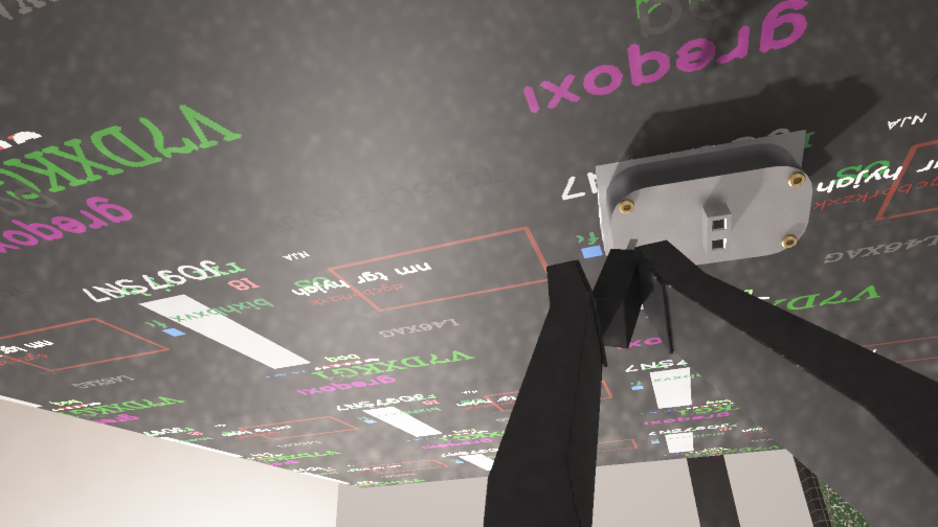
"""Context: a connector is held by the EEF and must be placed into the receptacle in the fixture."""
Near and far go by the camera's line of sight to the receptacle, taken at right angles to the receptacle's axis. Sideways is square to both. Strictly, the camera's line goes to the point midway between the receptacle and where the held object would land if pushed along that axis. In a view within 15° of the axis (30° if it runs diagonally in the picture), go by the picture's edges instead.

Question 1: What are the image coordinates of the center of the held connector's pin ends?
(635, 253)
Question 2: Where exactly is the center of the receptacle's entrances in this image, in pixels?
(718, 235)
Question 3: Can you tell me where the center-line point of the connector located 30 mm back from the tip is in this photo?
(614, 310)
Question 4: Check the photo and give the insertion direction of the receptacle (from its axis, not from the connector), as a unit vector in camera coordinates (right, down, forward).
[0.06, -0.62, 0.78]
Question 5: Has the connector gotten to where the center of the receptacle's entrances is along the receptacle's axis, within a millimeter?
no
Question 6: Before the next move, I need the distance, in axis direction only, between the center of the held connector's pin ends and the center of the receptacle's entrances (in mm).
8.3 mm
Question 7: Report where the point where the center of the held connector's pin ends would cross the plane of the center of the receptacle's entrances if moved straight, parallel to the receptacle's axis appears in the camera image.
(631, 237)
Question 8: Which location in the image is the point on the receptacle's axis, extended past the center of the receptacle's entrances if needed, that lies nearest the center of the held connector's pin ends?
(726, 250)
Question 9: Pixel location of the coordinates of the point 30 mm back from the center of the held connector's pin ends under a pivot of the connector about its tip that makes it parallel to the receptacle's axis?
(652, 318)
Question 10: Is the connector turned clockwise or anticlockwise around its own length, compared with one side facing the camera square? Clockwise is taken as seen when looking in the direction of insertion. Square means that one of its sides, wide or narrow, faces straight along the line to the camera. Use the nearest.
anticlockwise
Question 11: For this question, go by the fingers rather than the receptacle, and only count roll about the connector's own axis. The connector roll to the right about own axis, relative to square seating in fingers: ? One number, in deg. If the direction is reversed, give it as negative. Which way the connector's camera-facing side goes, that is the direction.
2
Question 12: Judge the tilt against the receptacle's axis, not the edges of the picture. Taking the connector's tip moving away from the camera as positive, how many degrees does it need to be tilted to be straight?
-11°
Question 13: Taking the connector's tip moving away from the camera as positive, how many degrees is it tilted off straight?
11°
